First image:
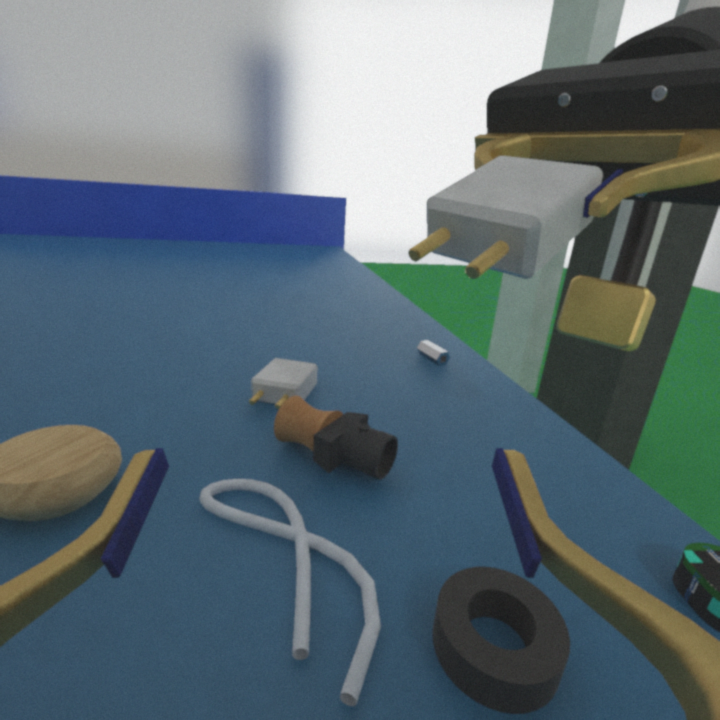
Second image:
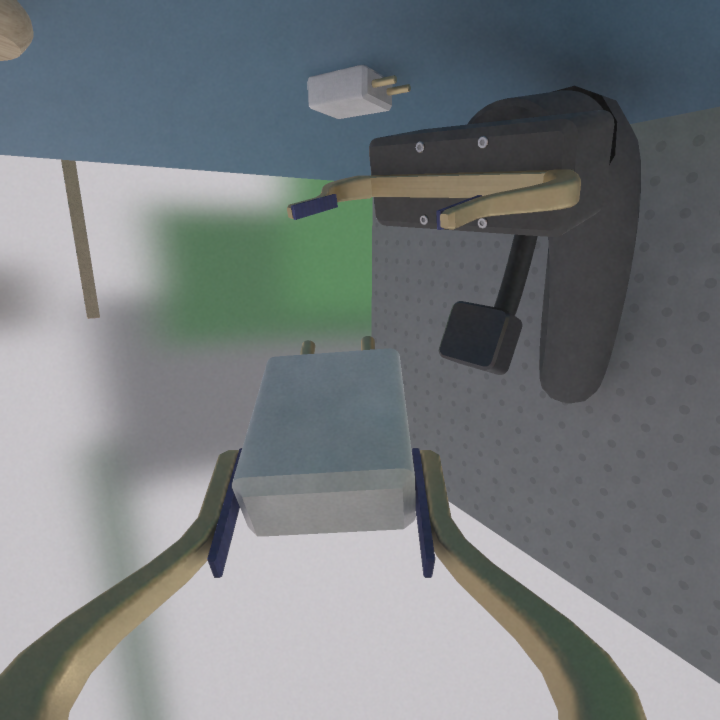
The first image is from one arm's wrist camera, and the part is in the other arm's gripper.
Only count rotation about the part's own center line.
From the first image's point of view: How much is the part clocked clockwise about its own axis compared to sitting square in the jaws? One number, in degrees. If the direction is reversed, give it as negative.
5.0
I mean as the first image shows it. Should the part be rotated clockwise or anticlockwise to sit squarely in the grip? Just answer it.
Anticlockwise
